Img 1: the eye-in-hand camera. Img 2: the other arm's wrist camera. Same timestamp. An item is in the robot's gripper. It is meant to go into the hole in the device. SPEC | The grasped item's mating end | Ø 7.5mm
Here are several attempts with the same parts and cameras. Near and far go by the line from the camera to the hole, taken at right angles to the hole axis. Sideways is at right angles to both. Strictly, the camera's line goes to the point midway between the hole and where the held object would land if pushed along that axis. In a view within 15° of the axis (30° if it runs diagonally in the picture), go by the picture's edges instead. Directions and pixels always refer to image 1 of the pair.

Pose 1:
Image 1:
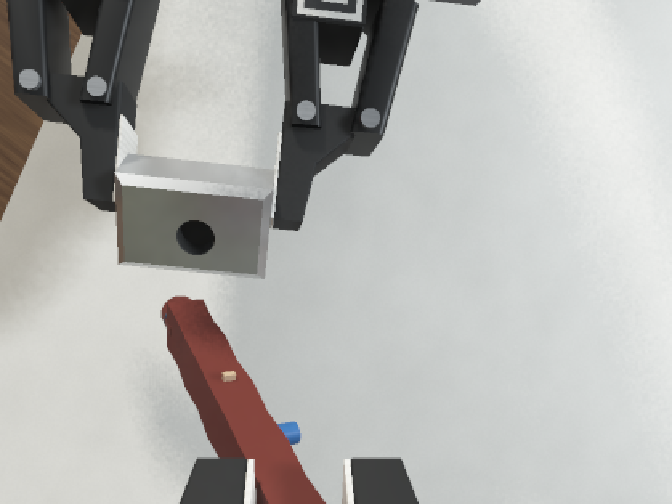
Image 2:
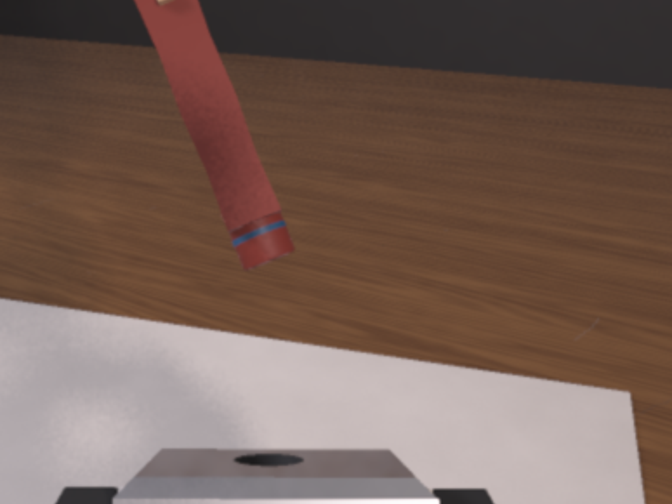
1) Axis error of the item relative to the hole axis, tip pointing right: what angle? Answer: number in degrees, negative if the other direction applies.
-21
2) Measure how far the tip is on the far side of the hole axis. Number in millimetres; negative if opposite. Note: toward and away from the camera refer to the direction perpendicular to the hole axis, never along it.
4.8
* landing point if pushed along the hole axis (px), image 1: (195, 256)

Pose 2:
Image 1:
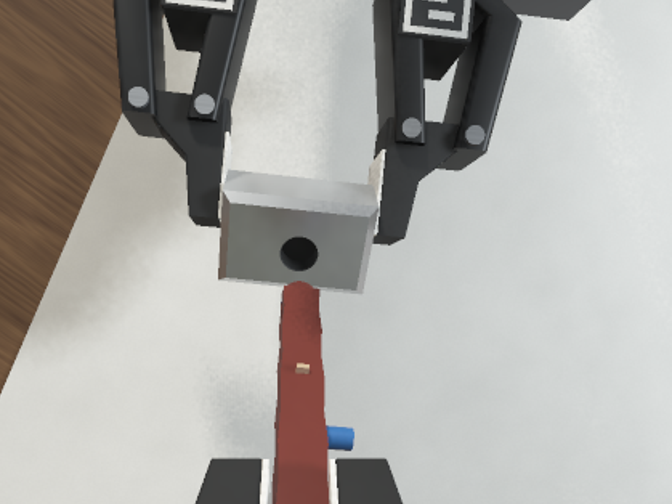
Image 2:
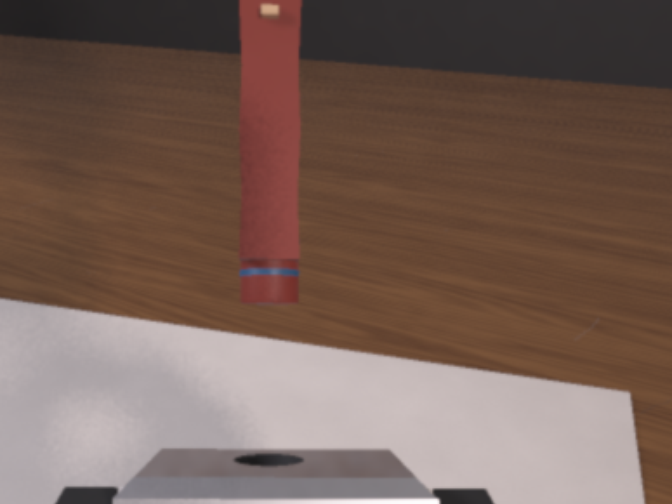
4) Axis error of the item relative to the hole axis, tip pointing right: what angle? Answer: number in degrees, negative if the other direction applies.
0
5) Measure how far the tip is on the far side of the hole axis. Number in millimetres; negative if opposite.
0.0
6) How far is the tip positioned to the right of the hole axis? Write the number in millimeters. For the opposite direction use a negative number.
0.0
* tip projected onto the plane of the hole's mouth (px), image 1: (298, 254)

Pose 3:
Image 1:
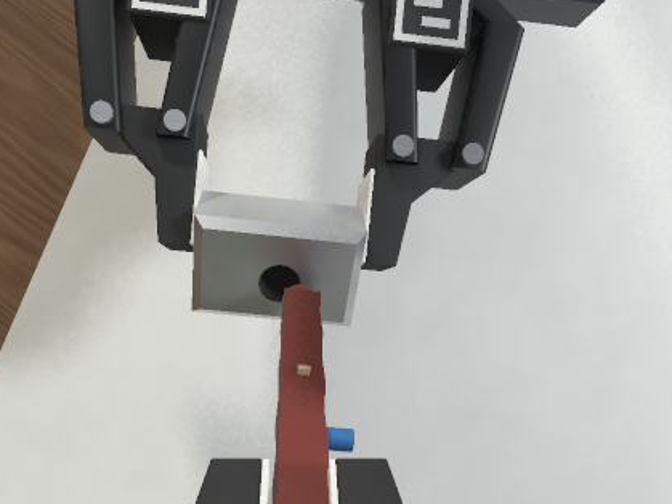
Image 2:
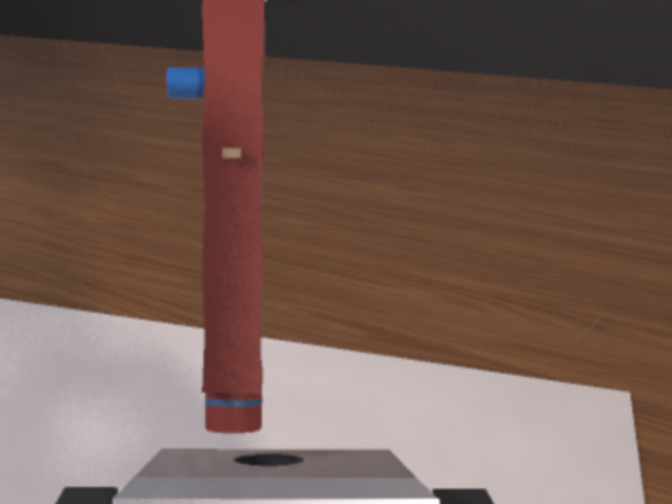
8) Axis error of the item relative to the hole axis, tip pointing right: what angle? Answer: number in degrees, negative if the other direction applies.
0
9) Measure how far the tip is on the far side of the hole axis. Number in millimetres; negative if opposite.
1.5
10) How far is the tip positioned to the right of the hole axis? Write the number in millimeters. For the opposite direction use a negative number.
4.5
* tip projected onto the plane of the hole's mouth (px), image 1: (300, 290)

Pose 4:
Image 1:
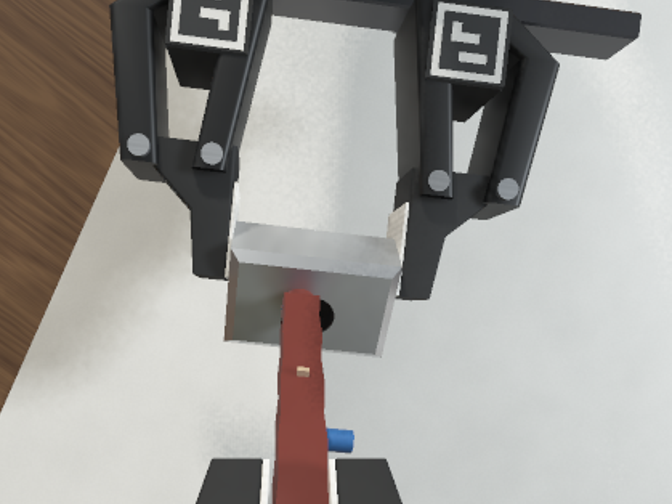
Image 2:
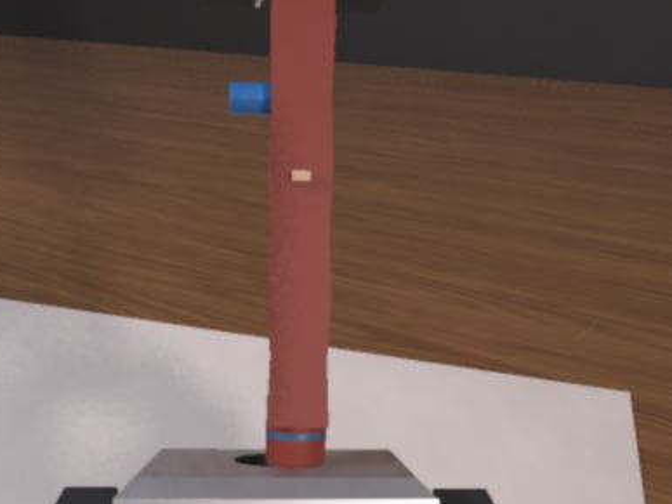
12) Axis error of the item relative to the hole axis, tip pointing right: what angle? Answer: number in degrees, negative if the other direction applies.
0
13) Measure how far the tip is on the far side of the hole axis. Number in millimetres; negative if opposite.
-3.5
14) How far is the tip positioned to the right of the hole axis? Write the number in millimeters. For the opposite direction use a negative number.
-2.9
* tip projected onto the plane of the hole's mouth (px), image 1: (299, 302)
